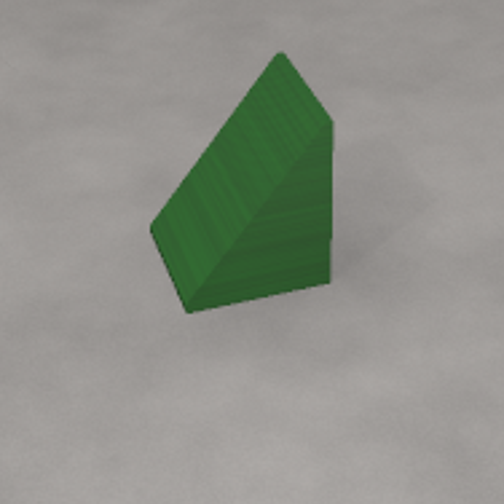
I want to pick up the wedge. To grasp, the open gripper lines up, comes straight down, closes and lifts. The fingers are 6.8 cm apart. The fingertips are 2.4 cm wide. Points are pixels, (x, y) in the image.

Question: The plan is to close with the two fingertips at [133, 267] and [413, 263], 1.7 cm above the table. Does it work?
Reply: No.
